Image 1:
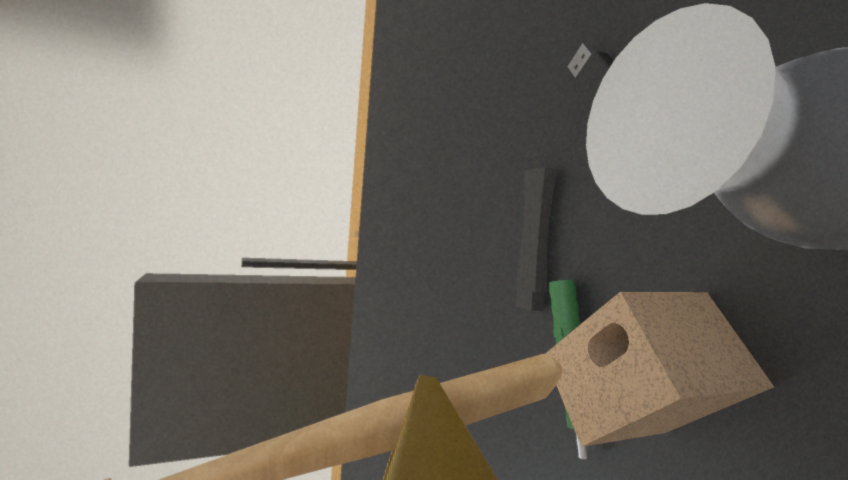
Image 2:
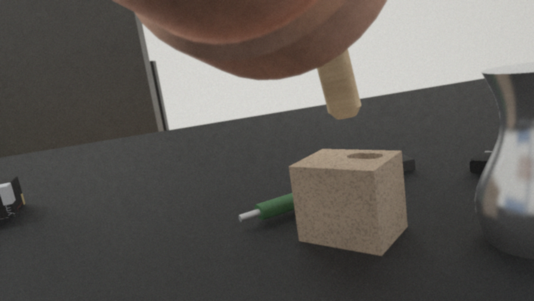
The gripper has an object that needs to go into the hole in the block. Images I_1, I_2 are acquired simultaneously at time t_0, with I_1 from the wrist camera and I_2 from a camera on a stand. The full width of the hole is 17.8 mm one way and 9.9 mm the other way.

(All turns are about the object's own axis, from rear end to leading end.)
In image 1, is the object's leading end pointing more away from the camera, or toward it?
Away
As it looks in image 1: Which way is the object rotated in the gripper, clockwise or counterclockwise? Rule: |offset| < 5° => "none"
none
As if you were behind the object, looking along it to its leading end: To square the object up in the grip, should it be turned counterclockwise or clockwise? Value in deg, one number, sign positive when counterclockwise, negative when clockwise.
-0.4
